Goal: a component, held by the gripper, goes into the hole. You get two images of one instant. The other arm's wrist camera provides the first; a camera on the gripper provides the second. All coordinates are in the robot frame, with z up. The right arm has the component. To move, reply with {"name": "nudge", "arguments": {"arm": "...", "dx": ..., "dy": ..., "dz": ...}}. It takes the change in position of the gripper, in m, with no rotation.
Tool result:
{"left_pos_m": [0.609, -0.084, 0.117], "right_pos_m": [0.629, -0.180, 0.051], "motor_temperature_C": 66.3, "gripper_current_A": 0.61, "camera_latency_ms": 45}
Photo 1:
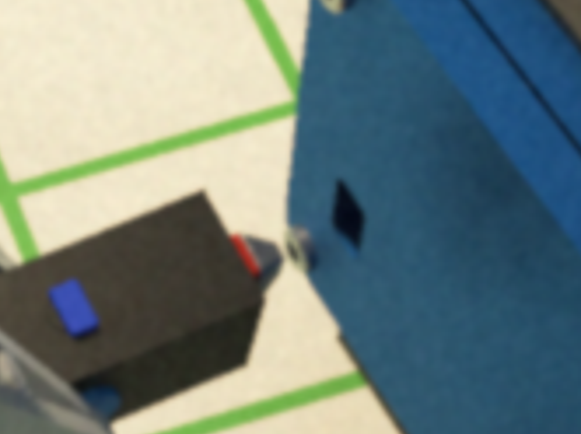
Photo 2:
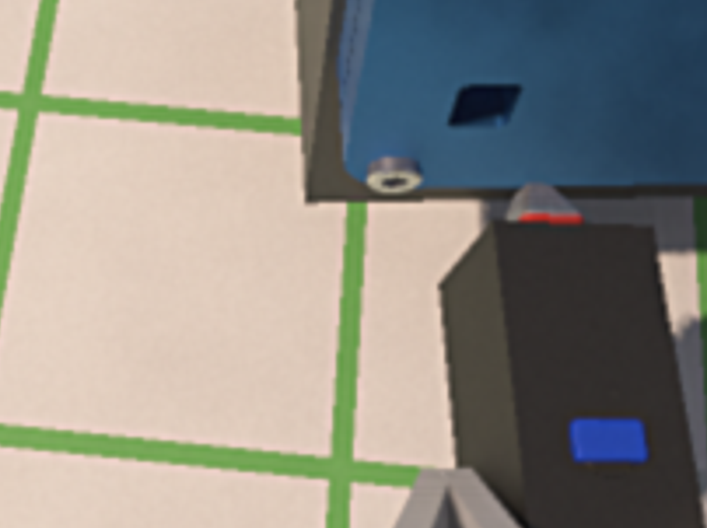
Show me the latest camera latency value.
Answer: 45 ms
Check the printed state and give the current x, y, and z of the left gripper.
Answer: [0.609, -0.084, 0.117]
